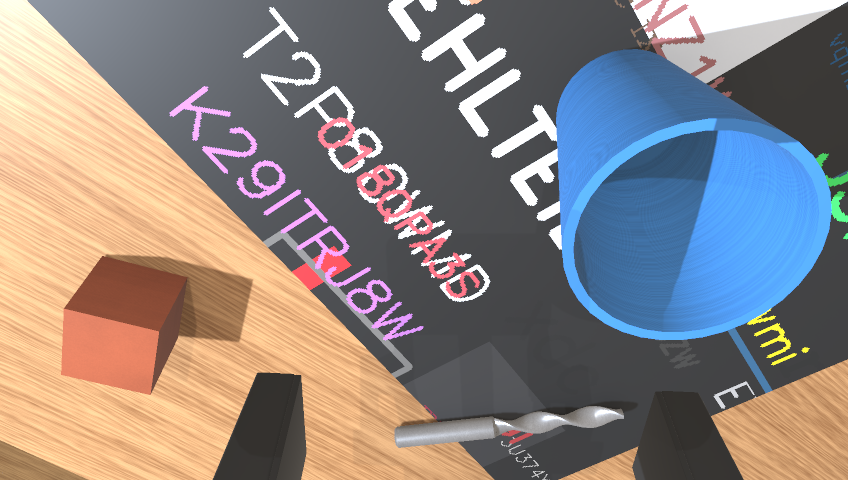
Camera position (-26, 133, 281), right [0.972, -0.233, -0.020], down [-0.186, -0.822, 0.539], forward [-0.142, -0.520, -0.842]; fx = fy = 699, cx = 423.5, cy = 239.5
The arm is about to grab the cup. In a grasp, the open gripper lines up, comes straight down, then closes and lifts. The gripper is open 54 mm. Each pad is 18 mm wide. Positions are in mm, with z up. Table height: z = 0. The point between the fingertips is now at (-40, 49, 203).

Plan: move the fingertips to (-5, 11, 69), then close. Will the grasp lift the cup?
Yes.

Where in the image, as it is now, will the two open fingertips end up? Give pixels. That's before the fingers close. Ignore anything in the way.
(500, 185) and (657, 192)

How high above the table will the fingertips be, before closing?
69 mm
